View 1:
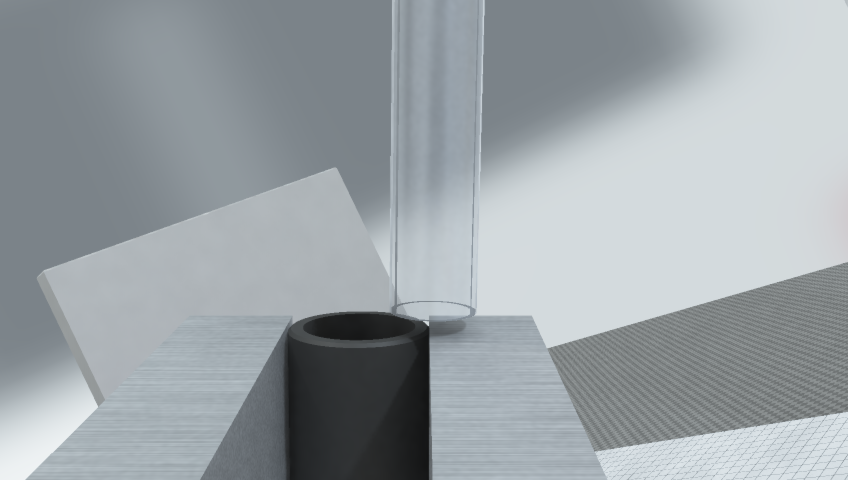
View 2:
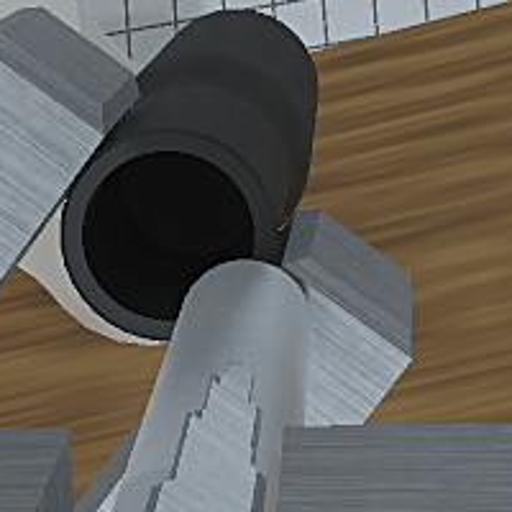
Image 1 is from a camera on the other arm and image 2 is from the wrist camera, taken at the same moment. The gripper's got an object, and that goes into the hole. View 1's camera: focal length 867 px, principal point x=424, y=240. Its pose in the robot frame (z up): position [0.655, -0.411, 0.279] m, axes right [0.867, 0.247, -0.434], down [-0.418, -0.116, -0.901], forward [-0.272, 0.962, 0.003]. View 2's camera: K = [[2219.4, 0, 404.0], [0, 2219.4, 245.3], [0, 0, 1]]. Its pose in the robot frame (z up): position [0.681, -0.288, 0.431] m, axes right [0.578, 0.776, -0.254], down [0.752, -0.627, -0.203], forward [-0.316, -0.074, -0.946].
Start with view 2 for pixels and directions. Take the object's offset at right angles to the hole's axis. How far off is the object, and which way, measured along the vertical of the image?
6.5 mm toward the bottom

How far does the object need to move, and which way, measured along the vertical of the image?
6.5 mm toward the top

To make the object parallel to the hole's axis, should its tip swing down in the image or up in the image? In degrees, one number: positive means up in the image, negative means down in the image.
-1
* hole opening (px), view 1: x=359, y=326
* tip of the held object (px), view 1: x=433, y=310
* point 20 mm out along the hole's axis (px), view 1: x=358, y=157
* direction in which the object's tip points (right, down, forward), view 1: [-0.02, 0.99, 0.16]
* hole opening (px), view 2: x=168, y=236
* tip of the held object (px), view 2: x=246, y=324
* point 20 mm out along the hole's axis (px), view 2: x=145, y=285
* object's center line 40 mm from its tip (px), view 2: x=213, y=479
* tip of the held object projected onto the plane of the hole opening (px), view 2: x=247, y=318
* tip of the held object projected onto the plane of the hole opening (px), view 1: x=432, y=329

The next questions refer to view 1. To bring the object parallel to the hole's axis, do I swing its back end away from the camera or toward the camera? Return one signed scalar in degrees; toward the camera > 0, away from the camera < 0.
-1

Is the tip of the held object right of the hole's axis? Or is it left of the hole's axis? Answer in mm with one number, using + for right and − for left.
8.7

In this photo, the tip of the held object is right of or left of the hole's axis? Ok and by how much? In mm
right, 8.7 mm
